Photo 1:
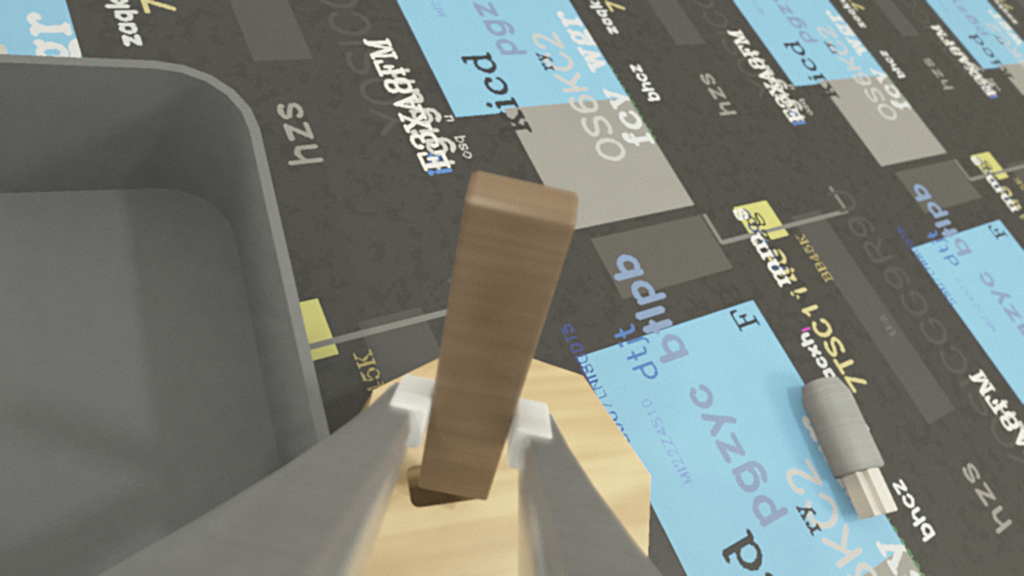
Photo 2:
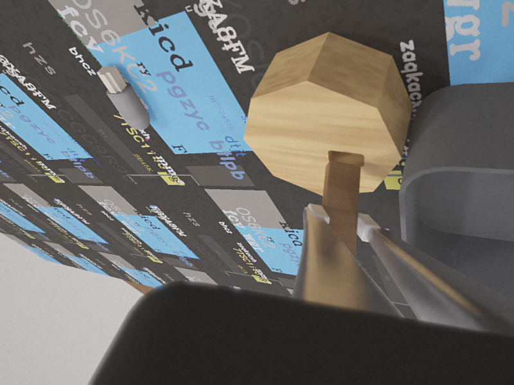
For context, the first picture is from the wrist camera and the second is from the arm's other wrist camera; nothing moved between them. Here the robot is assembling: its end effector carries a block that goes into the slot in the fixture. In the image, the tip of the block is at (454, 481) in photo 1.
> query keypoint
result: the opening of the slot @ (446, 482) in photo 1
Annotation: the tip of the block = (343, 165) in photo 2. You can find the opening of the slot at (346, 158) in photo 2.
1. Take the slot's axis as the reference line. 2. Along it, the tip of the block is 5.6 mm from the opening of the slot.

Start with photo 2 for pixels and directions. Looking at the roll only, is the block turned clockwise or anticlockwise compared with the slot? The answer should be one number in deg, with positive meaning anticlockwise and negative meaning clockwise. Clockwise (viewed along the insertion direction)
-24
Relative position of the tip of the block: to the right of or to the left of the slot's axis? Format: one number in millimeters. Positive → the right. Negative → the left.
-0.3
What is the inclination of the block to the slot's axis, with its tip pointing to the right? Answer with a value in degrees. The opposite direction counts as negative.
-12
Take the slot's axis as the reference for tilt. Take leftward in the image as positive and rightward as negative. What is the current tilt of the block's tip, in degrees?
12°
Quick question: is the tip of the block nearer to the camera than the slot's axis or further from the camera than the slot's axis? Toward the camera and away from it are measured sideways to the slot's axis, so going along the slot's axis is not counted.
Nearer
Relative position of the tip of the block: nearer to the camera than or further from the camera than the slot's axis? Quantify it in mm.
Nearer, 1.2 mm
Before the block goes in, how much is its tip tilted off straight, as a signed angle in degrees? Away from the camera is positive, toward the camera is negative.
-12°
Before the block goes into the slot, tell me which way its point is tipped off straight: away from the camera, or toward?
Toward
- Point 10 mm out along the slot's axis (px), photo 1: (460, 470)
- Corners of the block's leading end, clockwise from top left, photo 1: (426, 463), (487, 476), (484, 499), (421, 486)
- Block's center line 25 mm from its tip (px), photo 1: (469, 419)
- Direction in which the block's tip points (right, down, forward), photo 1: [-0.17, 0.68, 0.71]
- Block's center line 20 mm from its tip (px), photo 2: (340, 203)
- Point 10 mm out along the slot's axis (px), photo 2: (341, 173)
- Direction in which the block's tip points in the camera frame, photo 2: [0.16, -0.92, 0.35]
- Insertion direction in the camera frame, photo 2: [0.36, -0.79, 0.50]
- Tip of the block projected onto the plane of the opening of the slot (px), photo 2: (345, 157)
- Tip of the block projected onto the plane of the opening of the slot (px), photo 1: (447, 487)
